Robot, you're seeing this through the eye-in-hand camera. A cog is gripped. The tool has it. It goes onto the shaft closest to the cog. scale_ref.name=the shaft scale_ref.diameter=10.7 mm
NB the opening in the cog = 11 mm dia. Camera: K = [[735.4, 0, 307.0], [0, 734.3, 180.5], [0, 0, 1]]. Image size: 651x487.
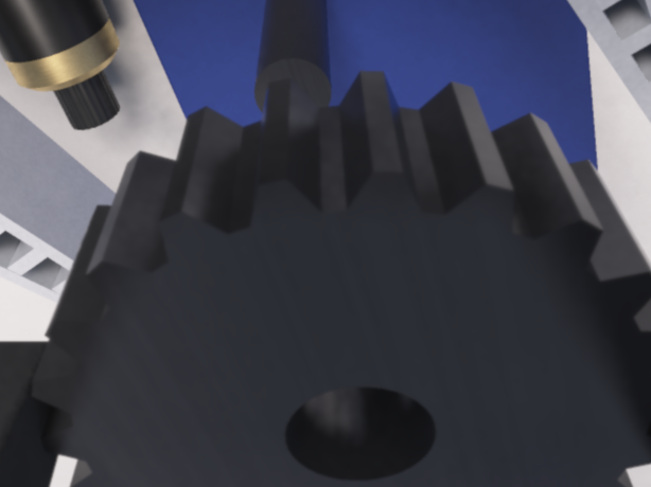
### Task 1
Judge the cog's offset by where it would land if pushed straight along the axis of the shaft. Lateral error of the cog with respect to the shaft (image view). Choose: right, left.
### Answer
Right
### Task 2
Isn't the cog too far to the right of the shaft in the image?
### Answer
Yes
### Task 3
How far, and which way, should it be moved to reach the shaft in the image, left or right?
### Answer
5.9 mm left
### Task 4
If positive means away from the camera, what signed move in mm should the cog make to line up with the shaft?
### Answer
+2.5 mm
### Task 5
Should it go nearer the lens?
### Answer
No
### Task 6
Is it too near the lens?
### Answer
Yes
